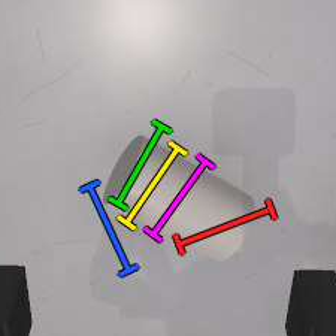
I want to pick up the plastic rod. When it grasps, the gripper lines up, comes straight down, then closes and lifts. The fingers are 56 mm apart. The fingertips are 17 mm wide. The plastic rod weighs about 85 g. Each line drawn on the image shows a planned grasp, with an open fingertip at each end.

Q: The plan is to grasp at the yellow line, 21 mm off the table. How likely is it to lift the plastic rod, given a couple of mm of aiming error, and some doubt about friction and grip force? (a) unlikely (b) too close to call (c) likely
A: c
